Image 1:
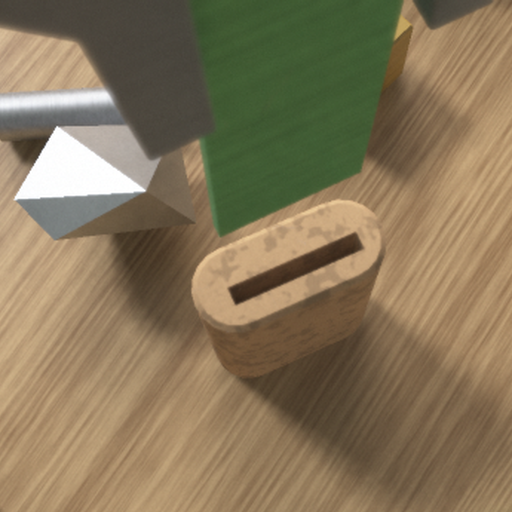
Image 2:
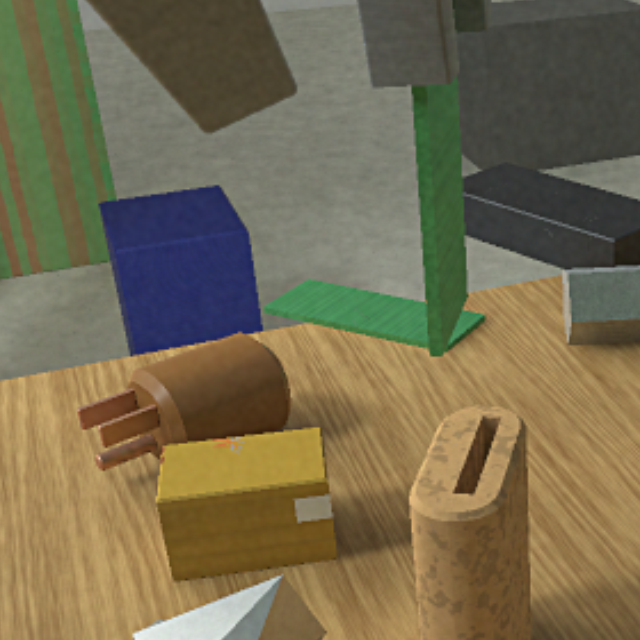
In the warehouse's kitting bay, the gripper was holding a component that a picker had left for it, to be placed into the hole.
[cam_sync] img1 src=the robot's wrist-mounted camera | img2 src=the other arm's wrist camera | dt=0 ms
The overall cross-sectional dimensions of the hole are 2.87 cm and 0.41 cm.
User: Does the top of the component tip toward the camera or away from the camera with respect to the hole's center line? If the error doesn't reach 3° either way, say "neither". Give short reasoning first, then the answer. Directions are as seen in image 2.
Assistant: If it were straight, the component would be seen about 64° from end-on
It's seen about 66° from end-on
Its top leans 66 - 64 = 2° away from the camera, so its lower end points toward the camera
Answer: neither
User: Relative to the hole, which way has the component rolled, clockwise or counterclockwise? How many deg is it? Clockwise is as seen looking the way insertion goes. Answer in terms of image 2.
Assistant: 2° counterclockwise
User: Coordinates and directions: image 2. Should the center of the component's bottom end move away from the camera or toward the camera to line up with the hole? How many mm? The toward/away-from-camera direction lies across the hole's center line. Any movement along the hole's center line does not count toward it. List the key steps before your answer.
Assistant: Image 2: lower end at (449, 325), hole at (478, 453)
Image 1: lower end at (287, 199), hole at (296, 268)
Let g be the gap along the axis, d the offset away from image 2's camera, and s the offset to the right in image 2
s ≈ -4.1 mm
In image 2 it looks 23.9 mm out along the axis: 0.85 g + 0.53 d + 0.01 s = 23.9
In image 1 it looks -1.7 mm across the axis (right is positive): 0.78 d + 0.63 s = -1.7
Solving: g = 27.5 mm, d = 1.1 mm
Answer: 1.1 mm toward
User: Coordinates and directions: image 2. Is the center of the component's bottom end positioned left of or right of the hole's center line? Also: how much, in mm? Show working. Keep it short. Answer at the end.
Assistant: Lower end at (449, 325), hole at (478, 453)
Gap along the axis ≈ 27.4 mm
Pushed straight in, it lands at (457, 451)
Its miss has a component of 21.1 px left
Scale that way ≈ 5.11 px/mm
Offset = 21.1 / 5.11 = 4.1 mm
Answer: 4.1 mm left
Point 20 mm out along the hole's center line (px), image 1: (297, 235)
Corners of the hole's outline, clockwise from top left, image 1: (227, 287), (356, 231), (364, 248), (235, 305)
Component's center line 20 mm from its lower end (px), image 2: (443, 221)
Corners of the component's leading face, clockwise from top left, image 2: (455, 296), (468, 297), (442, 356), (429, 356)
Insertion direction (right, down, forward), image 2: [0.02, 0.87, 0.50]
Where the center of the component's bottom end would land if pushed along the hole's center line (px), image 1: (288, 249)
